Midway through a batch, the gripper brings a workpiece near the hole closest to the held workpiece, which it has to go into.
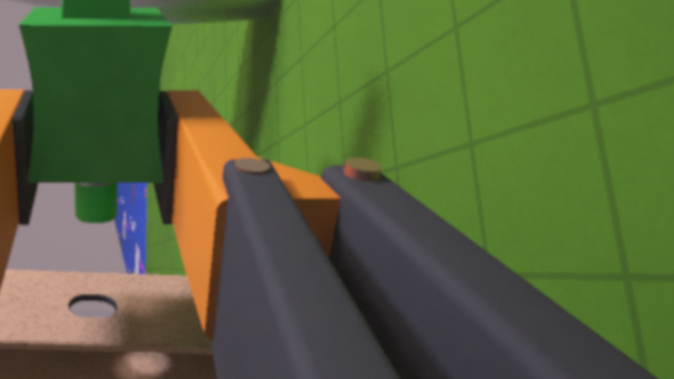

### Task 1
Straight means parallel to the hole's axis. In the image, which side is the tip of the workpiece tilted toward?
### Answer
Right
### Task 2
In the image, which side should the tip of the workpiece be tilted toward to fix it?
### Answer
Left
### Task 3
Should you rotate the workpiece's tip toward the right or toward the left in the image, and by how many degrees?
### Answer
Toward the left, 3°
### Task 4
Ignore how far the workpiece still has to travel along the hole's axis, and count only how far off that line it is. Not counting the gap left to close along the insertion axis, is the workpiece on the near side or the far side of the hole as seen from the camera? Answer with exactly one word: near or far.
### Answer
far
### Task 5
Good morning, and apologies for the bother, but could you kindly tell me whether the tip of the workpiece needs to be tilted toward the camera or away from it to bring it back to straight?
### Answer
Toward
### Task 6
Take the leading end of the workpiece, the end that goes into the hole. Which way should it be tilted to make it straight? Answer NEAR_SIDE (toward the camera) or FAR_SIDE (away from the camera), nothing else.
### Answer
NEAR_SIDE
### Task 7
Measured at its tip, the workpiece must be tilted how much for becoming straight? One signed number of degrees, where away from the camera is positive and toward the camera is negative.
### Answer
-3°
